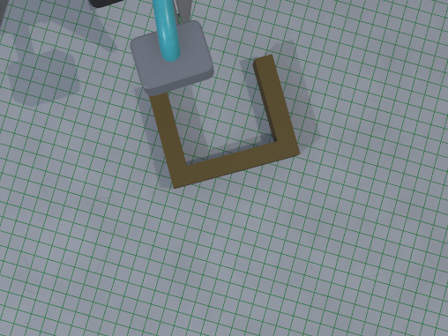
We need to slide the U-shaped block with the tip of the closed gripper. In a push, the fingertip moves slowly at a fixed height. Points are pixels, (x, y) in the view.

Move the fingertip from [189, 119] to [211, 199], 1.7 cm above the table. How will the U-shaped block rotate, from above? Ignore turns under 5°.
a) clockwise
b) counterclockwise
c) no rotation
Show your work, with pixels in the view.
In the view, it goes mostly down.
The center of mass is at [226, 135].
The push's line passes left of the center of mass.
Pushing down, left of the center of mass, turns it counterclockwise.
Answer: b
